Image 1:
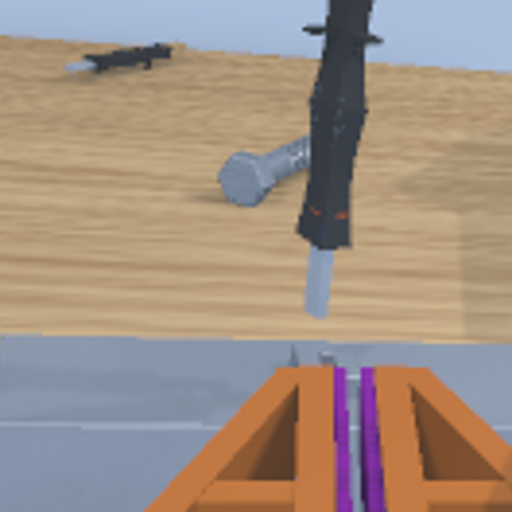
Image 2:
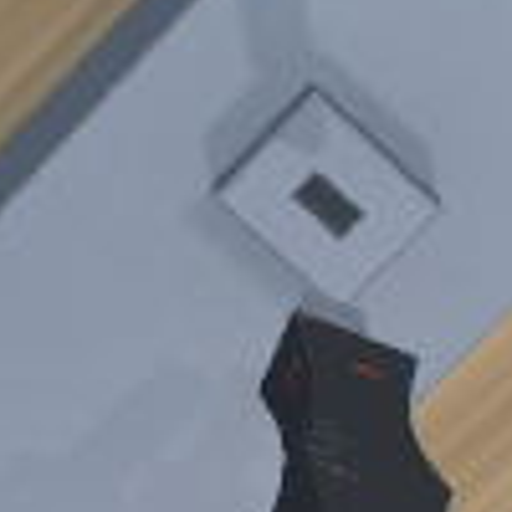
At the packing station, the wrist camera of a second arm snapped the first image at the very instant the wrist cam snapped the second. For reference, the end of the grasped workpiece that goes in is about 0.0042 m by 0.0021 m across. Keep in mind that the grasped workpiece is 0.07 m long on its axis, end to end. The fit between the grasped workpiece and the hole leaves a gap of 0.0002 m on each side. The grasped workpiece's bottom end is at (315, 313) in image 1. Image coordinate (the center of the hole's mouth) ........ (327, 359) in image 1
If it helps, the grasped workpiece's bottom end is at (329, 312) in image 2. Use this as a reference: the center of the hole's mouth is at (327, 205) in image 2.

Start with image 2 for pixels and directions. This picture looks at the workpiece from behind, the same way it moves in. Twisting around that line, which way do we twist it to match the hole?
Clockwise.
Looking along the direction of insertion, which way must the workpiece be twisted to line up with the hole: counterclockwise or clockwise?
clockwise
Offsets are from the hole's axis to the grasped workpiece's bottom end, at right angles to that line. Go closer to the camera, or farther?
Closer.
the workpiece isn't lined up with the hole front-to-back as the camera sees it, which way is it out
back, away from the camera
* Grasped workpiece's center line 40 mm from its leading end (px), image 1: (340, 80)
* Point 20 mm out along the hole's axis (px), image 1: (339, 251)
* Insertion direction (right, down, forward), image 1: [-0.10, 0.94, 0.33]
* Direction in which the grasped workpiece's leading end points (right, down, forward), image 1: [-0.10, 0.93, 0.34]
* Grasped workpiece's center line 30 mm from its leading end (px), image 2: (352, 471)
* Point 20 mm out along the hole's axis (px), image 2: (338, 283)
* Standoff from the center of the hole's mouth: 10.0 mm
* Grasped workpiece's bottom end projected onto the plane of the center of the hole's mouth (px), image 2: (324, 272)
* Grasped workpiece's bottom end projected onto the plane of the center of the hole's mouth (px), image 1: (309, 367)
